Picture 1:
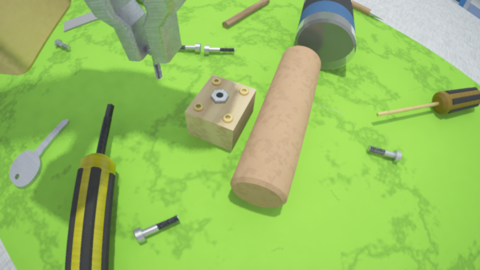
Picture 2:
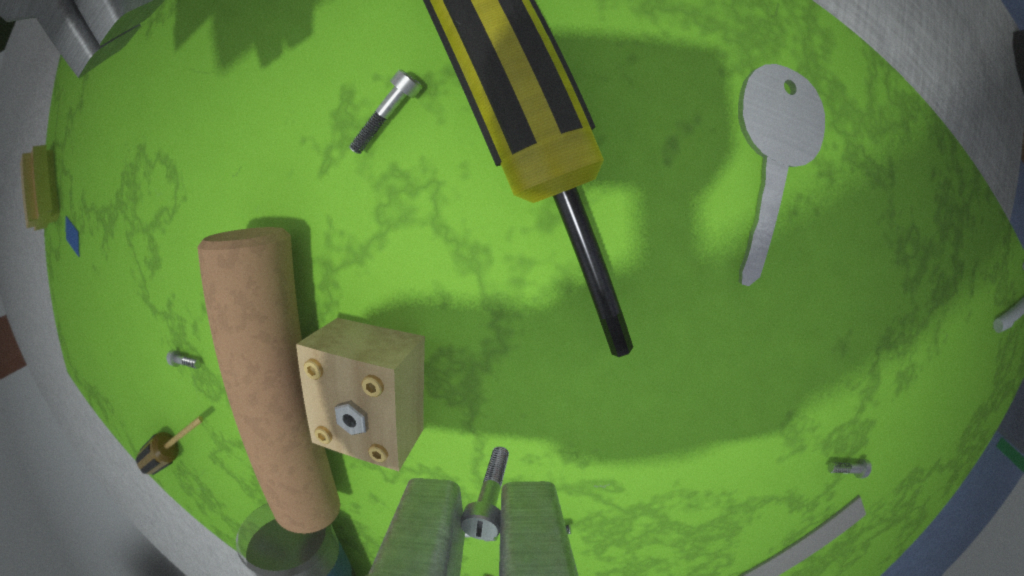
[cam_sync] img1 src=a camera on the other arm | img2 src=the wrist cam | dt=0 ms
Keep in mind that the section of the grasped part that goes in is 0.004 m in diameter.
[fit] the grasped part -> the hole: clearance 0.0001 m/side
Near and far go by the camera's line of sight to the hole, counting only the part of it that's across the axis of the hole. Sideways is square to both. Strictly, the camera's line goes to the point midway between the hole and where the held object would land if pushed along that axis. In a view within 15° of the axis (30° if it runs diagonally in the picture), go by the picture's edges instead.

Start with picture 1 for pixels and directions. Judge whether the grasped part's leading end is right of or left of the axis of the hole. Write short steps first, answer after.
Leading end at [159, 76], hole at [219, 95]
Gap along the axis ≈ 0.2 mm
Pushed straight in, it lands at [159, 77]
Its miss has a component of 58.1 px left
Scale that way ≈ 1.75 px/mm
Offset = 58.1 / 1.75 = 33.2 mm
Answer: Left
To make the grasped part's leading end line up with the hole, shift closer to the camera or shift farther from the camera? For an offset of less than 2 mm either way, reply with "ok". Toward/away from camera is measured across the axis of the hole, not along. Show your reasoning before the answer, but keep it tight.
Picture 1: leading end at [159, 76], hole at [219, 95]
Picture 2: leading end at [500, 452], hole at [349, 420]
Let g be the gap along the axis, d the offset away from picture 1's camera, and s the offset to the right in picture 1
s ≈ -33.2 mm
In picture 1 it looks 11.3 mm out along the axis: 0.68 g + 0.72 d + 0.12 s = 11.3
In picture 2 it looks 30.4 mm across the axis (right is positive): 0.95 d - 0.32 s = 30.4
Solving: g = 0.4 mm, d = 20.8 mm
Answer: Closer
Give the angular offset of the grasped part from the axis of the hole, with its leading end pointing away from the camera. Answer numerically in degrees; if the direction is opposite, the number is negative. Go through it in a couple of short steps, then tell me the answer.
If it were straight, the grasped part would be seen about 48° from end-on
It's seen about 48° from end-on
Its back end leans 48 - 48 = 0°
Answer: 0
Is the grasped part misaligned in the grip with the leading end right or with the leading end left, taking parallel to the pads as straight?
Left
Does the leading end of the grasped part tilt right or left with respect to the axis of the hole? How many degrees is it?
0 degrees
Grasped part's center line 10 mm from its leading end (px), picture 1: [156, 64]
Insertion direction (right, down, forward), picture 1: [-0.06, 0.57, 0.82]
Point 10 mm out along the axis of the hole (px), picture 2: [329, 443]
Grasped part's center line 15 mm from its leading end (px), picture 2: [488, 498]
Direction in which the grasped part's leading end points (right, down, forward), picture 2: [0.15, -0.27, 0.95]
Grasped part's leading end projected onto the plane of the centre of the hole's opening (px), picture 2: [500, 451]
